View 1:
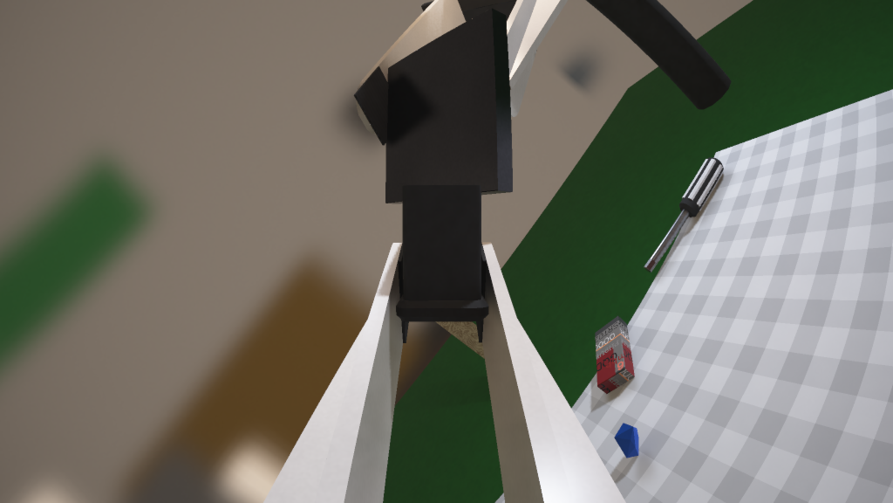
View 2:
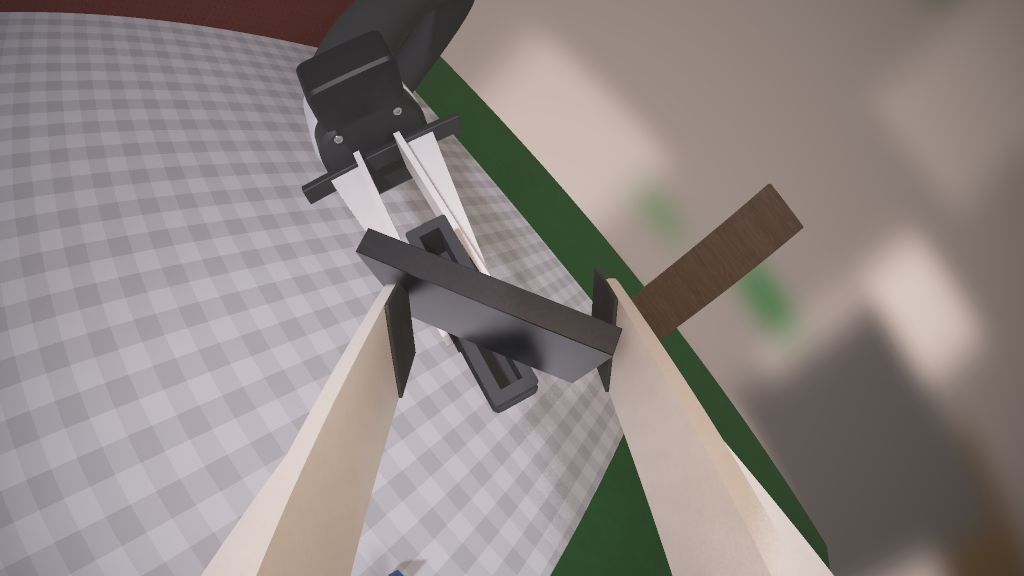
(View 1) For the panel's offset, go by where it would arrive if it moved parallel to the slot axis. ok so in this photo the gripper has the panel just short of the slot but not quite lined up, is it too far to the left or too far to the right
too far to the left
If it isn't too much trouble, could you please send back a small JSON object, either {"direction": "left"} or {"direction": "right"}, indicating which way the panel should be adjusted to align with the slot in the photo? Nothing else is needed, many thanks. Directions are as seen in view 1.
{"direction": "right"}
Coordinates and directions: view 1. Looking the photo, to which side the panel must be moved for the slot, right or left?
Right
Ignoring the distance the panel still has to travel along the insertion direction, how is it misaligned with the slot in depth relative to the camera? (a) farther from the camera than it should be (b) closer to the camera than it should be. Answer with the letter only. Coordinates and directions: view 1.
a
